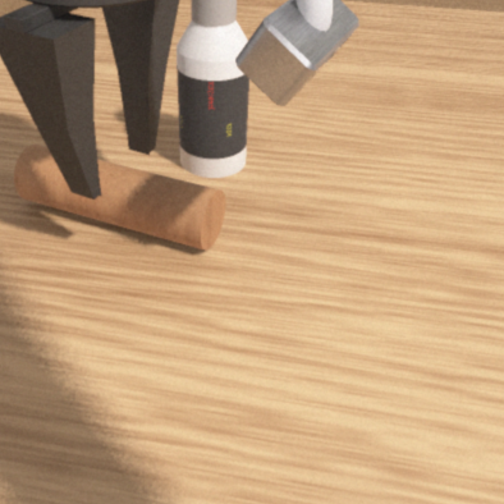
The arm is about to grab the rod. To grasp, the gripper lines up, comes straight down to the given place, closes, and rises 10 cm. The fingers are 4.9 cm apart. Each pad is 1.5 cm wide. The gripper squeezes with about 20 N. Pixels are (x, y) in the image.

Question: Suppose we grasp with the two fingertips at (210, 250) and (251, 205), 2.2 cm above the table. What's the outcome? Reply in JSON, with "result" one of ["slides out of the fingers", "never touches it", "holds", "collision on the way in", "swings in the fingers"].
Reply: {"result": "never touches it"}
